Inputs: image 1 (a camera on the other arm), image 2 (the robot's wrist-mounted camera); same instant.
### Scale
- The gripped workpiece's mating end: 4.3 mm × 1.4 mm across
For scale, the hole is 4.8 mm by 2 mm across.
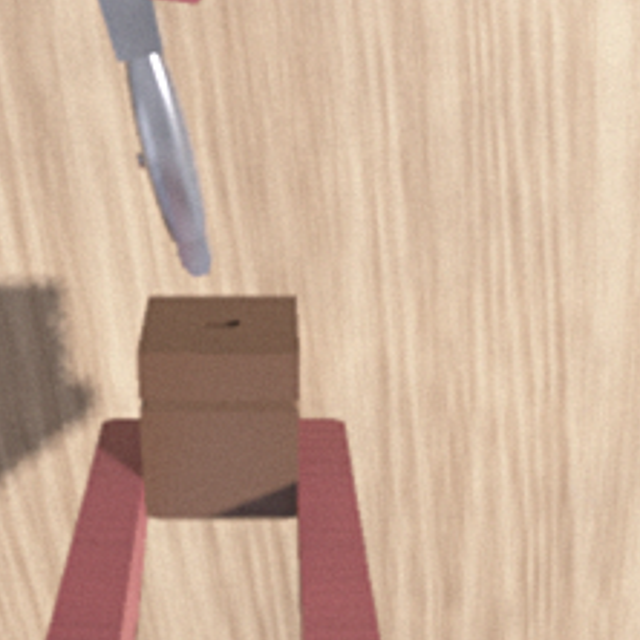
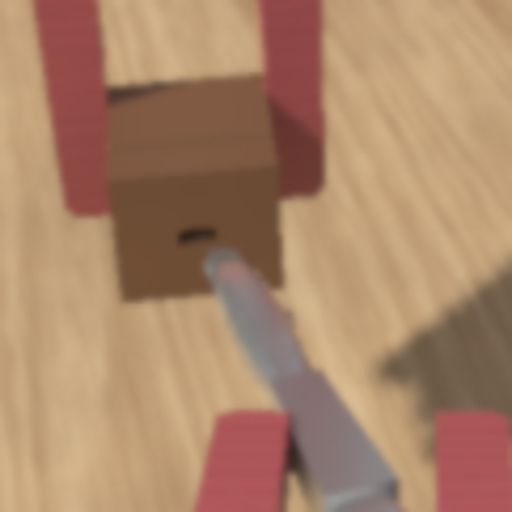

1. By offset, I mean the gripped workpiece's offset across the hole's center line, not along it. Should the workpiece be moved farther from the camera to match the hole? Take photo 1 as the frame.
Yes
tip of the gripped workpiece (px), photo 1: (200, 275)
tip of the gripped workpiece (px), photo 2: (218, 251)
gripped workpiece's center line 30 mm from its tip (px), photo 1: (136, 27)
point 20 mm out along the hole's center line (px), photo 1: (217, 165)
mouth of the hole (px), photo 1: (220, 323)
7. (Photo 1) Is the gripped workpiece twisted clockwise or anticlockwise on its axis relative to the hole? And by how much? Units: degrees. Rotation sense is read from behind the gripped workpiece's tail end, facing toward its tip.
Can't tell exactly from this view: somewhere between 21 deg clockwise and 9 deg anticlockwise. I'd look again from closer, or from another side.
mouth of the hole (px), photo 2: (197, 236)
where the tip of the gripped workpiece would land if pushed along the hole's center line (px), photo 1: (202, 331)
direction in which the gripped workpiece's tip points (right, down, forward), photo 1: [0.21, 0.90, 0.39]
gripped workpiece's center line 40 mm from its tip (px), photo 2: (339, 473)
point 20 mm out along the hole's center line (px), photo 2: (206, 339)
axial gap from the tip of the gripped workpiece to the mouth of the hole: 7.4 mm
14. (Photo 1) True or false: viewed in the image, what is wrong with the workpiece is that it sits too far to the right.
False
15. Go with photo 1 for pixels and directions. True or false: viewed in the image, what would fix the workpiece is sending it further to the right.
True
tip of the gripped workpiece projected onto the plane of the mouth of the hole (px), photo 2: (215, 216)
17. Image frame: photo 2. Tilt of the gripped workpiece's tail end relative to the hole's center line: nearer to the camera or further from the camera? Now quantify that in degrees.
0 deg
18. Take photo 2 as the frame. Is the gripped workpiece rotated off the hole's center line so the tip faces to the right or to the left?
left
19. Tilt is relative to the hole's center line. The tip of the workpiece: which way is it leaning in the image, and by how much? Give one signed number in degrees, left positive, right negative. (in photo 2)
12°
